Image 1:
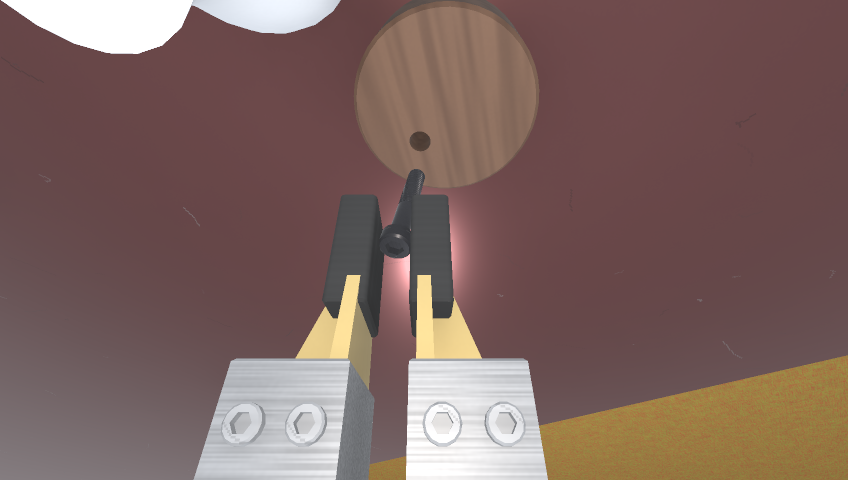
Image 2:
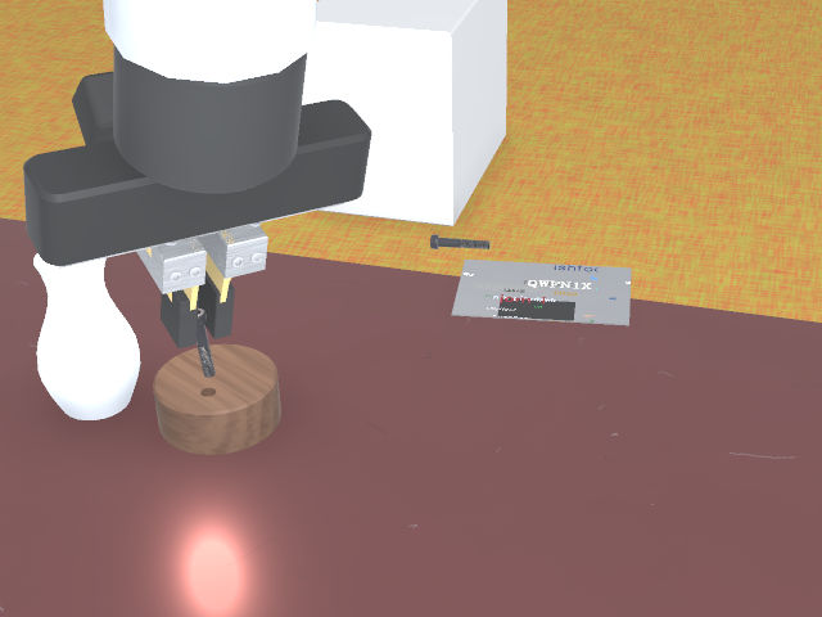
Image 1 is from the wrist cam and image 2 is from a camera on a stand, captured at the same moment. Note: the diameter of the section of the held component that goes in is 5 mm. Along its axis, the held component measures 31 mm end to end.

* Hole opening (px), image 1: [420, 141]
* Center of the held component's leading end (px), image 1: [416, 175]
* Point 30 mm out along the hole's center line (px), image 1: [411, 196]
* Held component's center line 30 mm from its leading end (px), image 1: [395, 244]
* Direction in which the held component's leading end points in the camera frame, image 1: [0.15, -0.66, 0.74]
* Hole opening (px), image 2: [208, 392]
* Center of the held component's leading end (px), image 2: [209, 374]
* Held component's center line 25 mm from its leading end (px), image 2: [198, 325]
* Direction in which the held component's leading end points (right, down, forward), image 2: [0.10, 0.82, 0.56]
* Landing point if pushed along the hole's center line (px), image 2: [212, 398]
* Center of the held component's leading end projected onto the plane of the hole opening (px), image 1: [419, 155]
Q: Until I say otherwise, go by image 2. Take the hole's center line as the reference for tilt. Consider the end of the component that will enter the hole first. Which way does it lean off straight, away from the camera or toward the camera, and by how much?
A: Away from the camera, 2°
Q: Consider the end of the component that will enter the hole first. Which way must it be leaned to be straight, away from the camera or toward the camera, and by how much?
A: Toward the camera, 2°
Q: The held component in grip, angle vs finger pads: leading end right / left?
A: Right
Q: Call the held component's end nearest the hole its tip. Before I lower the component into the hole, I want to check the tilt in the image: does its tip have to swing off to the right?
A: No
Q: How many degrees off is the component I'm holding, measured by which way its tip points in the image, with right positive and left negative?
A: 5°
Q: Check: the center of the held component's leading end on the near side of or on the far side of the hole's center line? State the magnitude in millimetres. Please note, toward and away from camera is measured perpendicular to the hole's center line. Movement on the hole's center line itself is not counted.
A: Near side, 4.7 mm
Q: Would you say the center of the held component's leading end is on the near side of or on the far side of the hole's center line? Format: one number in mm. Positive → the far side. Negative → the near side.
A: -4.7
